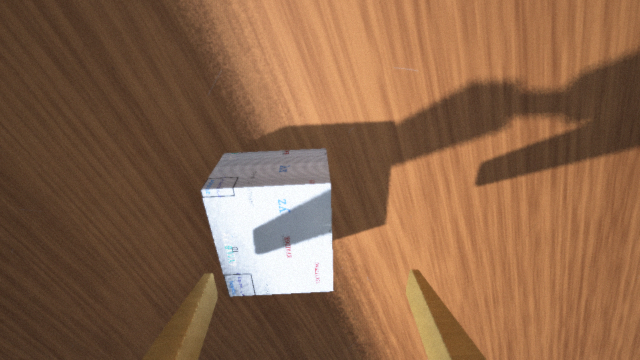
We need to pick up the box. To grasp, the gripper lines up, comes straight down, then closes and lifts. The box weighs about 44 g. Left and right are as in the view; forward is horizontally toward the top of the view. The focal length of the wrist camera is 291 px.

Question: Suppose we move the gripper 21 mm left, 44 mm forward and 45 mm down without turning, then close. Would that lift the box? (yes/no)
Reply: yes

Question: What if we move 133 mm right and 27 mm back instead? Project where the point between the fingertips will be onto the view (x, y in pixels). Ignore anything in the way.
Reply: [569, 312]

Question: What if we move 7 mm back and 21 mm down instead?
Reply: [312, 260]

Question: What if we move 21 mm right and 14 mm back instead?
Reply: [356, 301]

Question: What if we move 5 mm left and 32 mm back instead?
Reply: [304, 326]
